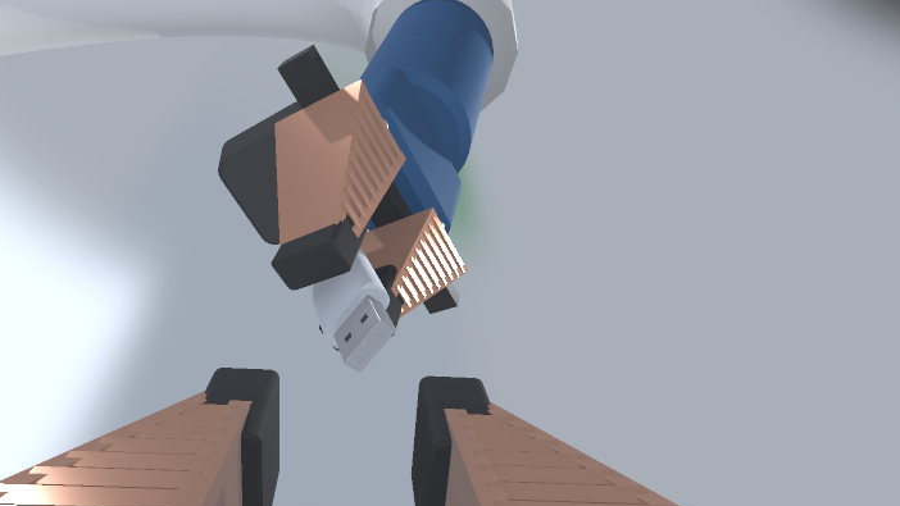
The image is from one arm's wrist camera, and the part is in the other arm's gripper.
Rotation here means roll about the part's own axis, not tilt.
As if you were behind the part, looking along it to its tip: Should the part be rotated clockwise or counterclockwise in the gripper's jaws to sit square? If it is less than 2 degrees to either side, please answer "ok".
Counterclockwise
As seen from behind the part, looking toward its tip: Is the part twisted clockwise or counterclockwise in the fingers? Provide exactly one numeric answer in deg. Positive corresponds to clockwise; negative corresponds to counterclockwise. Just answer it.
+19
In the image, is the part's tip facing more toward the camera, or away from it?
Toward
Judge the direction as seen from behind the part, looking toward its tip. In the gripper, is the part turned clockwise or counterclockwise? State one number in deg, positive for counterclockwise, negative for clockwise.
-19
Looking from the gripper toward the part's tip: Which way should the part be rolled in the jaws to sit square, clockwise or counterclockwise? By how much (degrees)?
19 degrees counterclockwise
